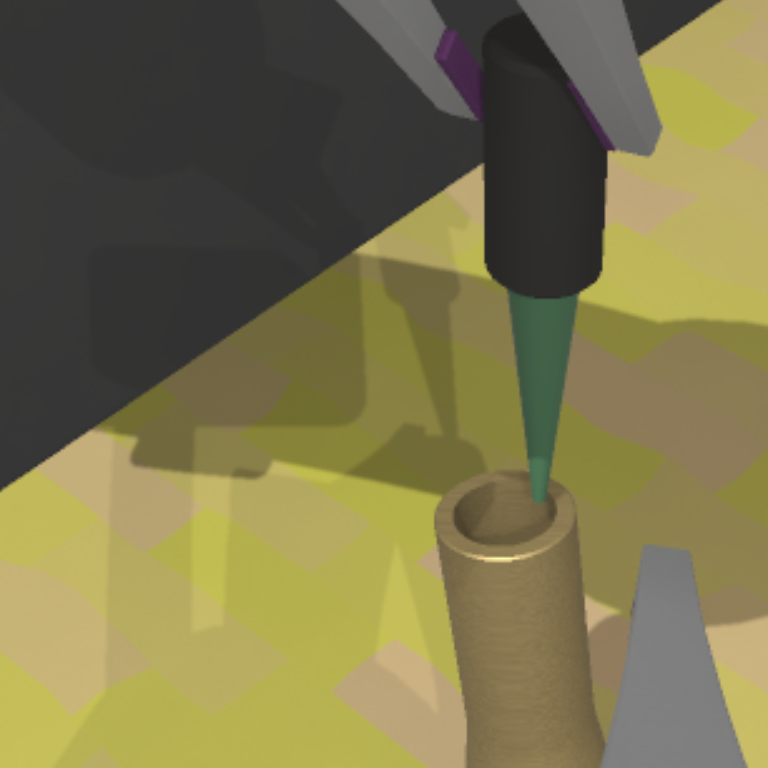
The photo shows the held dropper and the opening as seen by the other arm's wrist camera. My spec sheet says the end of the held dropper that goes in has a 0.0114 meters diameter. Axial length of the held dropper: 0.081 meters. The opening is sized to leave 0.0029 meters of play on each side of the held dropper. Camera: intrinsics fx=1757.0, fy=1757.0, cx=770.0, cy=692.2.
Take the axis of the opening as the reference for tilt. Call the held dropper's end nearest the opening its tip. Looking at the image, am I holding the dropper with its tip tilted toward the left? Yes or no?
Yes

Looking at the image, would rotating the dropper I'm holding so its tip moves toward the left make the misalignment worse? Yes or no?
Yes

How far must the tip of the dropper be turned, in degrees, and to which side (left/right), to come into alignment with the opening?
5 degrees, right

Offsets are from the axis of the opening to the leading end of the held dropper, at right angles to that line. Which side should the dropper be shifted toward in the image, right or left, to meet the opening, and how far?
Left, 5.9 mm

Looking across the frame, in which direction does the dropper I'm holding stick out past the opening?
To the right.

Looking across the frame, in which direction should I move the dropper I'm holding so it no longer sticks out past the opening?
To the left.

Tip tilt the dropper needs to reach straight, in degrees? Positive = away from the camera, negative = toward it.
-3°

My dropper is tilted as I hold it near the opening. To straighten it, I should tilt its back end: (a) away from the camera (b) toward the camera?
a
